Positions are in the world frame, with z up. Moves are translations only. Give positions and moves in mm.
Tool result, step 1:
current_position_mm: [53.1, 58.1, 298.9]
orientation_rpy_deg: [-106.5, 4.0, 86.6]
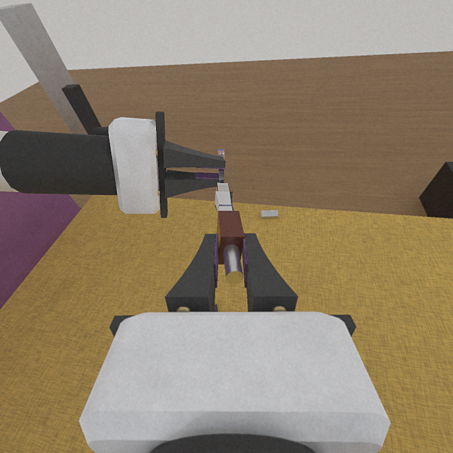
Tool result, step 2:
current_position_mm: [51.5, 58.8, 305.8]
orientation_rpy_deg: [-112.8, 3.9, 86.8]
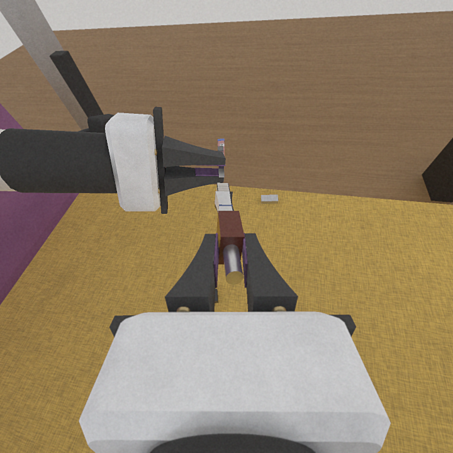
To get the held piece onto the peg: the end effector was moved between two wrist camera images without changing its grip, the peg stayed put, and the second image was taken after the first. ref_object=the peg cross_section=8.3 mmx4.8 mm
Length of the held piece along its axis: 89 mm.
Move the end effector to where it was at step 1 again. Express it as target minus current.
[1.6, -0.7, -6.9]
